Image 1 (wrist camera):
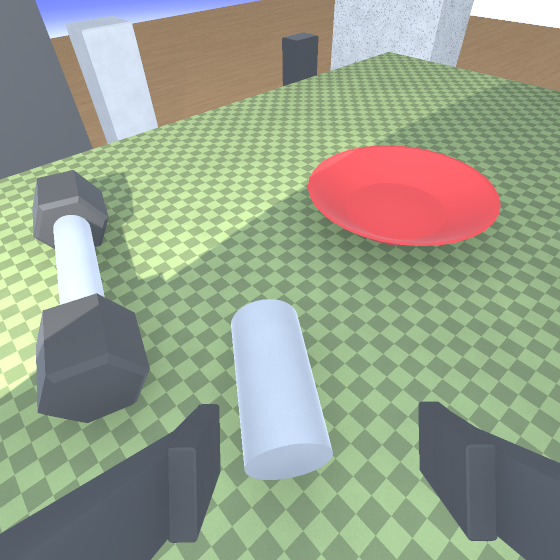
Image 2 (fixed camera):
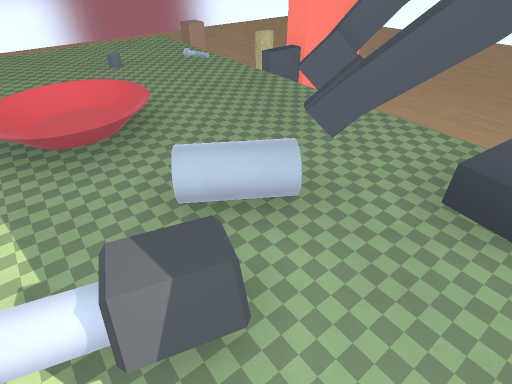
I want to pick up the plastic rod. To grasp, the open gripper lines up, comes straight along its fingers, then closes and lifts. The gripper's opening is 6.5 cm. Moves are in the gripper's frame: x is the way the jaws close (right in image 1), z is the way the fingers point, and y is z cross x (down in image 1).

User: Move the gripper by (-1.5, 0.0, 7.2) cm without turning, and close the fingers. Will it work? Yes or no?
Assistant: Yes

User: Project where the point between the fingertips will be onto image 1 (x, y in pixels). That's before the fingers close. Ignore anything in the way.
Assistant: (277, 380)
